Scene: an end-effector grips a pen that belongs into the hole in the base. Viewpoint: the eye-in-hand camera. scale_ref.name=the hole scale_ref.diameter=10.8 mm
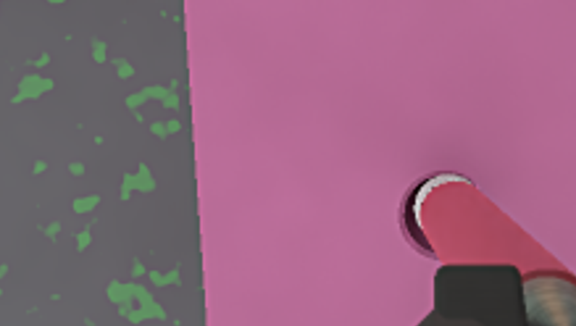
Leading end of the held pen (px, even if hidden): (448, 207)
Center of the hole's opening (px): (444, 215)
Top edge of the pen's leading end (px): (448, 181)
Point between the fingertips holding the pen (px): (555, 306)
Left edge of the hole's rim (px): (404, 215)
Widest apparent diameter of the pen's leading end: 53 px
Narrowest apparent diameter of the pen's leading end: 52 px
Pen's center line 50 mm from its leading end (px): (484, 251)
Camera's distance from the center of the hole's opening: 24.9 cm
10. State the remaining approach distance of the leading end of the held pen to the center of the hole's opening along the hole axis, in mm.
Hard to tell when looking along the axis: probably 0 to 14 mm. A side view would settle it.
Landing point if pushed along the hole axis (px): (447, 203)
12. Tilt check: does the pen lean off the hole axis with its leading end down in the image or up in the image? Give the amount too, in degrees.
Down, 5°
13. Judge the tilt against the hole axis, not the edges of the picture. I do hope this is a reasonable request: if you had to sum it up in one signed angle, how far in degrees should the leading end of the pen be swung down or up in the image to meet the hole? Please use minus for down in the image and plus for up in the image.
+5°
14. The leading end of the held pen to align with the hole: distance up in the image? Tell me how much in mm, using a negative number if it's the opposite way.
-2
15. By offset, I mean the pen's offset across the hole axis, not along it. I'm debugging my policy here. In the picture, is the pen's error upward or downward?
Upward
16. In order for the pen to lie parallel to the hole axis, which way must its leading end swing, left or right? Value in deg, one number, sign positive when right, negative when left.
4
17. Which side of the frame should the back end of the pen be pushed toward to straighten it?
Left
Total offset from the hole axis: 2 mm
